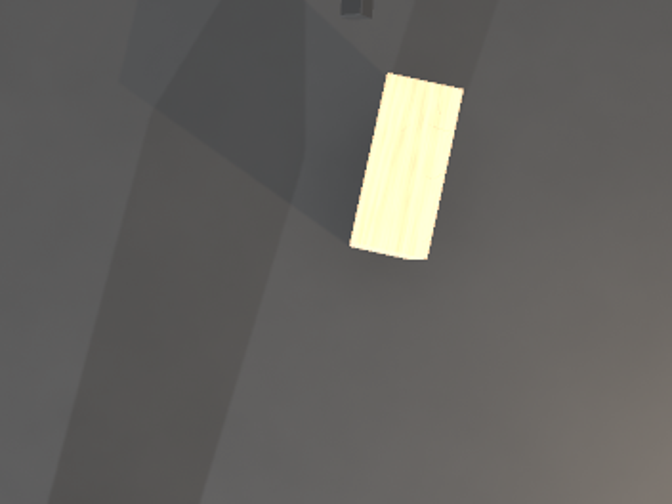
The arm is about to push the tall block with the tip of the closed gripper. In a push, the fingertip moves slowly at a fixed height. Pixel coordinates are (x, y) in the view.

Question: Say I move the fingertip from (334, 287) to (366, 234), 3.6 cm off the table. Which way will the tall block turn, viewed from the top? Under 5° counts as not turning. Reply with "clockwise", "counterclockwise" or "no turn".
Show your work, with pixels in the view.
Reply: In the view, it goes mostly up.
The center of mass is at (400, 176). Projected to the push's height, it's at (397, 180).
The push's line passes through the center of mass.
Pushing up, through the center of mass, slides it with almost no turn.
Answer: no turn
